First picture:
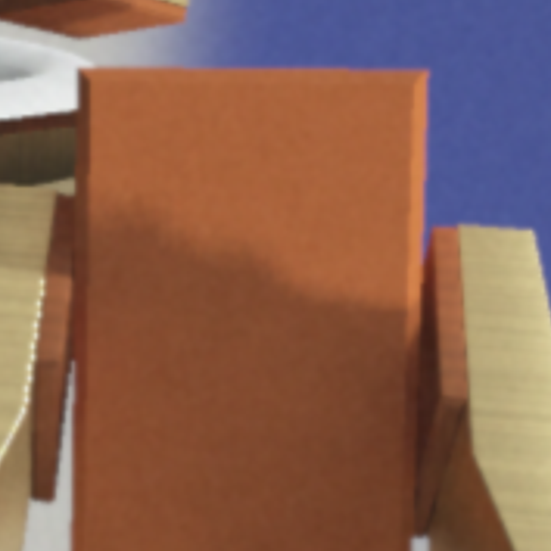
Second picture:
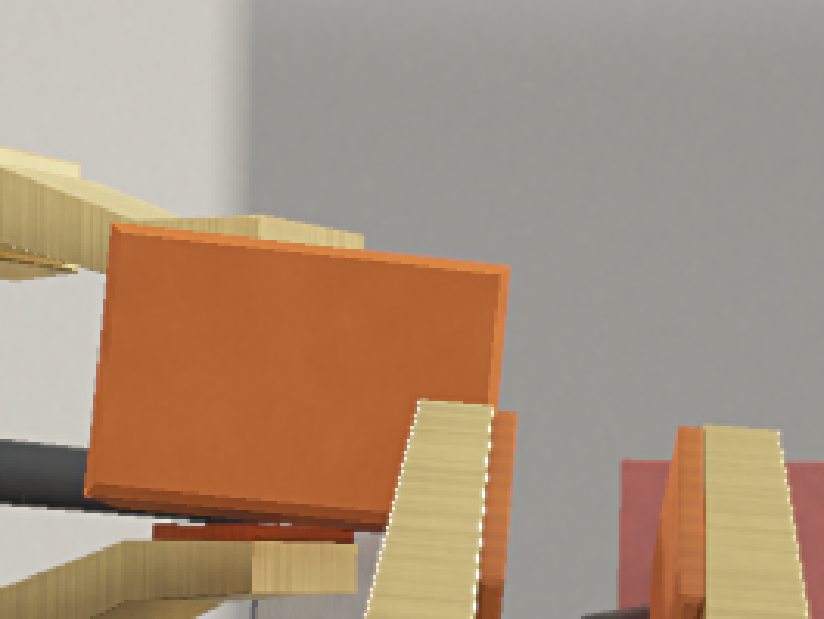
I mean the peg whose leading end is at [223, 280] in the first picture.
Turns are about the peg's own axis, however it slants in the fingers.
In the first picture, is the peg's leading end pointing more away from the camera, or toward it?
away
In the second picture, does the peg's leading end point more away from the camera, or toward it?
toward
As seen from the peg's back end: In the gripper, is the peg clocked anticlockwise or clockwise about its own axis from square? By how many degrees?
anticlockwise, 4 deg
